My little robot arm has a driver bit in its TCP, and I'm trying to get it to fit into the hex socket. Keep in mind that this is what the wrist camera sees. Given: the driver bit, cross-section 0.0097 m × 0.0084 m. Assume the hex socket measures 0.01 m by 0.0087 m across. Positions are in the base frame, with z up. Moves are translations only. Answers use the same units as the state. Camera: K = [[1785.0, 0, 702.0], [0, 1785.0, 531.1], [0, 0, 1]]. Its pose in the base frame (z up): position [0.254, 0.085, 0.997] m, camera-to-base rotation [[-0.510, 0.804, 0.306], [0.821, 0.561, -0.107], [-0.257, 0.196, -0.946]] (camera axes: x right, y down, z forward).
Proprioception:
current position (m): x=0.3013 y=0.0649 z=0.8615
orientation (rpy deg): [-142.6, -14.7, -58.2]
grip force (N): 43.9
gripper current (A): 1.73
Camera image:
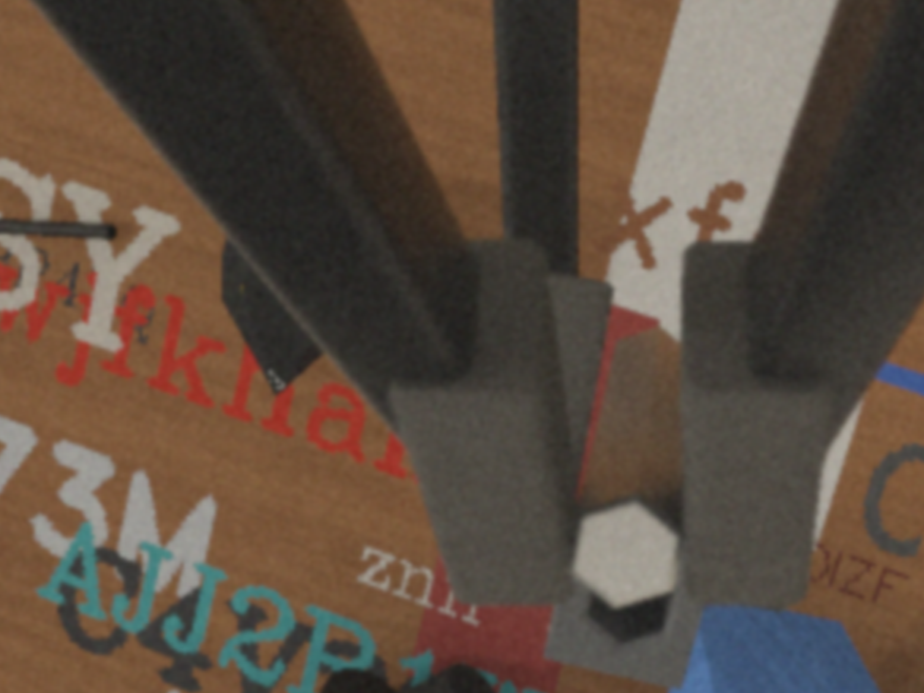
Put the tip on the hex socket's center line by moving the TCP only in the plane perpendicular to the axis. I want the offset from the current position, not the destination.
x=0.0248 y=0.0110 z=-0.0034
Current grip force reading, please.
43.9 N
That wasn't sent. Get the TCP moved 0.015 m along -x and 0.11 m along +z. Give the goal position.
x=0.2863 y=0.0649 z=0.9715
